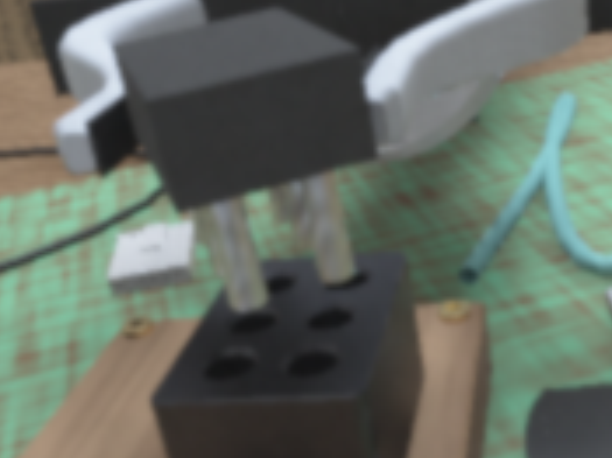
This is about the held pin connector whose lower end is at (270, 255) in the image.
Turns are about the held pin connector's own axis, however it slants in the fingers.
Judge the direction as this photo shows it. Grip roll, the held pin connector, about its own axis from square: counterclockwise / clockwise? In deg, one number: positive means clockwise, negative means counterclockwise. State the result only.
-30.2
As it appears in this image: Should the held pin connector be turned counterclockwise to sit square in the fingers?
no
